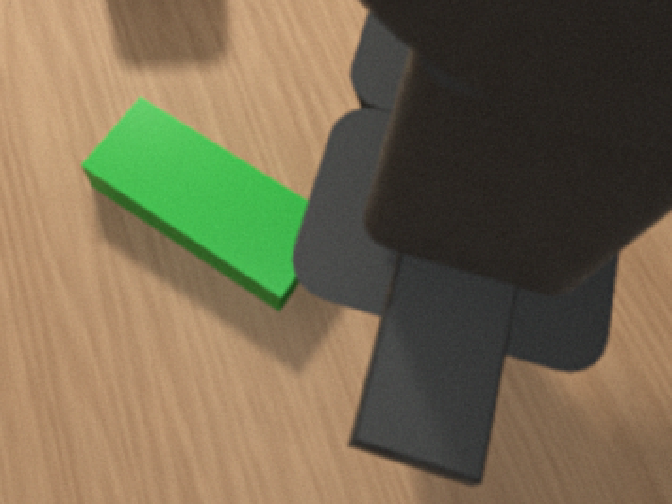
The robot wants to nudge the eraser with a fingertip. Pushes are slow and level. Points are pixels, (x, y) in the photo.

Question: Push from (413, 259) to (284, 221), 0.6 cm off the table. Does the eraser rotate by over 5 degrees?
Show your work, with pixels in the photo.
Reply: In the photo, it goes mostly left.
The center of mass is at (208, 201).
The push's line passes through the center of mass.
Pushing left, through the center of mass, slides it with almost no turn.
Answer: No.
